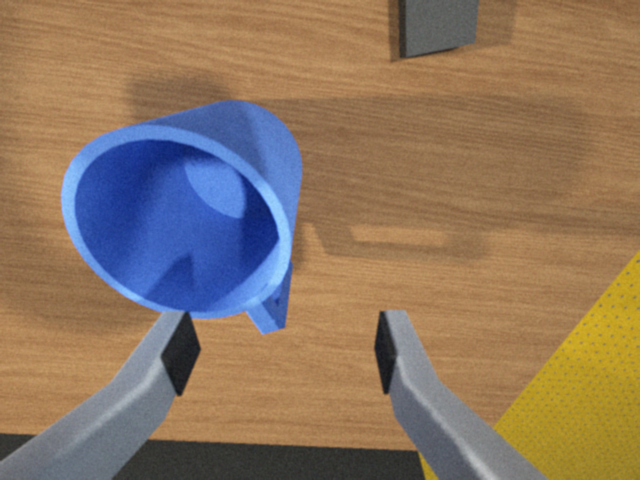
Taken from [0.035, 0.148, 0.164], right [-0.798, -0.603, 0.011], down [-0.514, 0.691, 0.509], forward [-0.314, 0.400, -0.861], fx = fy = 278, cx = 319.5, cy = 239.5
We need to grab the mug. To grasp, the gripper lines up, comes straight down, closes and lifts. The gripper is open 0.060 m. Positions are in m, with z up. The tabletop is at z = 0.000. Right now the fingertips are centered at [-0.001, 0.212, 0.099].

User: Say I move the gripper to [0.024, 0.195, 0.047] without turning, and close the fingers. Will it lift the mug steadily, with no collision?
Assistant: Yes
